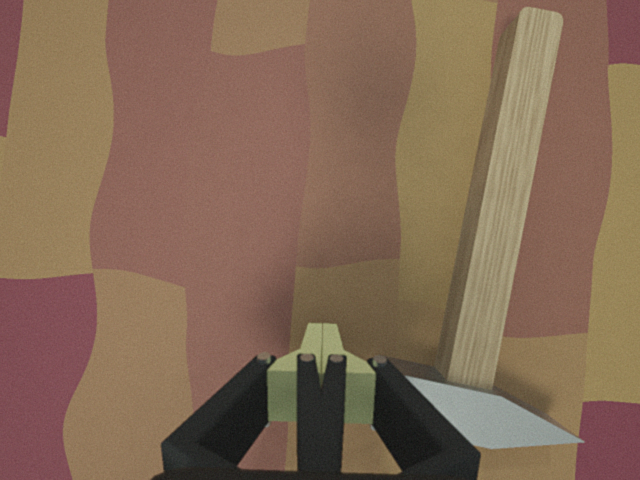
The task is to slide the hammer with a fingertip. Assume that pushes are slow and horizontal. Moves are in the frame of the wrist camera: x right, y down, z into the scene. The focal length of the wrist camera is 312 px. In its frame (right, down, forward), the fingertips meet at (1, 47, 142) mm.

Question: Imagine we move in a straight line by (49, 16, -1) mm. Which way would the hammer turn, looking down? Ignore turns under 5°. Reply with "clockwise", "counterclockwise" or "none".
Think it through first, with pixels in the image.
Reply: The push goes from (322, 344) to (431, 380).
In the image, it goes mostly right.
The center of mass is at (457, 377). Projected to the push's height, it's at (454, 374).
The push's line passes below the center of mass.
Pushing right, below the center of mass, turns it counterclockwise.
Answer: counterclockwise
